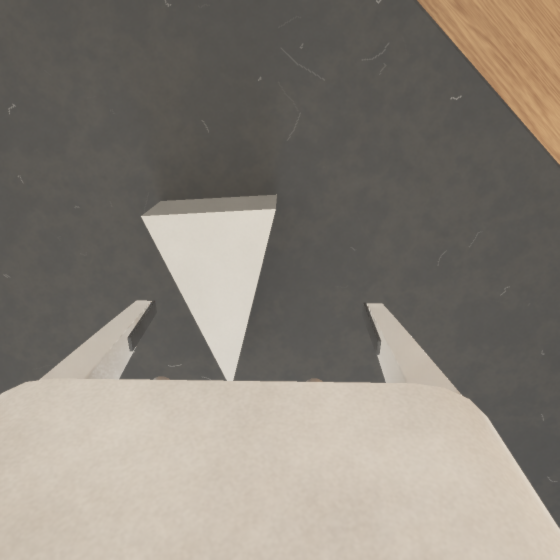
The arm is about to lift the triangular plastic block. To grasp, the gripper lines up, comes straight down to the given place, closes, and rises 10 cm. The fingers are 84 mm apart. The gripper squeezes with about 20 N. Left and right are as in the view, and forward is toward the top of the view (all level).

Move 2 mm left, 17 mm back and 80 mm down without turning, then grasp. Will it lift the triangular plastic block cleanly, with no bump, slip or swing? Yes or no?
No
